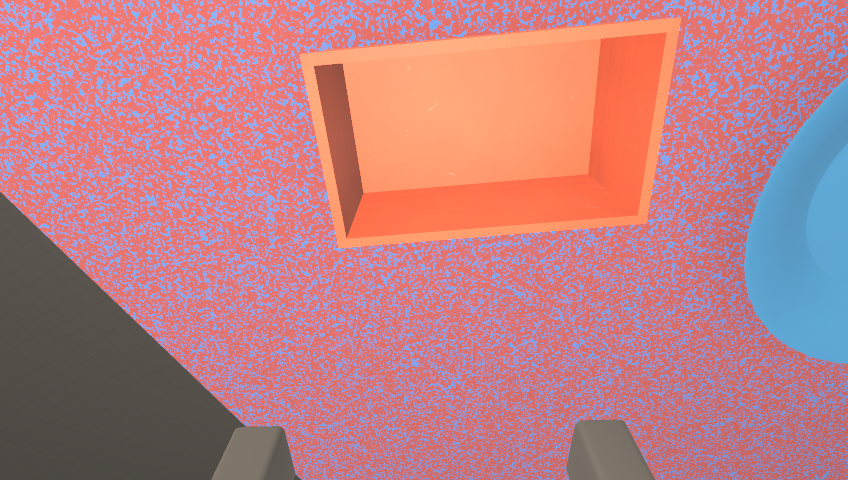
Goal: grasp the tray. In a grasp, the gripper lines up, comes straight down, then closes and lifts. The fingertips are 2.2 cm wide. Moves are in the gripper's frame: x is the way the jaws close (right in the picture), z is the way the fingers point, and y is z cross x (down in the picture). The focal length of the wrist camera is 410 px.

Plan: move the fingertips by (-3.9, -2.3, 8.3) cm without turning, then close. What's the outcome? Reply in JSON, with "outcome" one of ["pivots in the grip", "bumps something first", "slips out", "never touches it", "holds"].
{"outcome": "bumps something first"}

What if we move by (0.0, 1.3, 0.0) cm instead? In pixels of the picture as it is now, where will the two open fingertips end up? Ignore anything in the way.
(298, 479) and (563, 475)

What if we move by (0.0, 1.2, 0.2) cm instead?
(299, 472) and (562, 467)

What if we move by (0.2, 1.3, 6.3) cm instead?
(340, 338) and (522, 334)

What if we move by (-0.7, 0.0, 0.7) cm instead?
(274, 428) and (538, 423)

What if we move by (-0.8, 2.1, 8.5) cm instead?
(331, 324) and (492, 320)

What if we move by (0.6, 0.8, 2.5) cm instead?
(332, 400) and (559, 396)

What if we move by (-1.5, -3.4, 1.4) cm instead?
(232, 326) and (516, 320)

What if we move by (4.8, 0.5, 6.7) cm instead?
(447, 317) and (628, 313)
